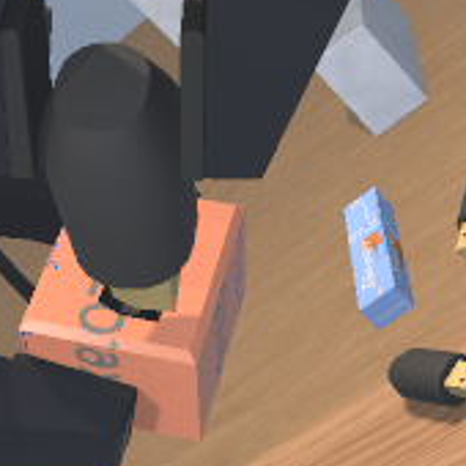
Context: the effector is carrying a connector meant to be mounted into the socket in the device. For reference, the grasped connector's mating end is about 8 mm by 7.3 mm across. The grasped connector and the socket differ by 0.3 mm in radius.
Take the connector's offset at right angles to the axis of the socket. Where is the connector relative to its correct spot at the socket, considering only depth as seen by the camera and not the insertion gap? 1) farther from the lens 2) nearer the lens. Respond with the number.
2

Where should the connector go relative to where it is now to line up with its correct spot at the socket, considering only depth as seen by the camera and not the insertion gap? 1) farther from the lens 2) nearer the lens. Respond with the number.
1

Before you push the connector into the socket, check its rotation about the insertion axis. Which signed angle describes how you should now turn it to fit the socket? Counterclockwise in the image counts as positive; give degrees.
-6.6°

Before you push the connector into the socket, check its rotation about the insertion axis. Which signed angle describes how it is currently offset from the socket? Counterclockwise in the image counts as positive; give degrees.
+6.6°

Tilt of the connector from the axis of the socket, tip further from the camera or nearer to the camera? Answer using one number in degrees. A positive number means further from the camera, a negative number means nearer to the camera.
11.9

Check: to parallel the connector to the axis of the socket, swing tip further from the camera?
No

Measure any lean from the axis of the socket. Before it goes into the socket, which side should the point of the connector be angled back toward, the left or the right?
It should be angled back toward the left.

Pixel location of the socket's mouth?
(136, 287)

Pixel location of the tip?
(148, 278)

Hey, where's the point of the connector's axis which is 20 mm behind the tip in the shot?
(126, 189)

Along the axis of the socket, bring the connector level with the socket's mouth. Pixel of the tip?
(150, 298)
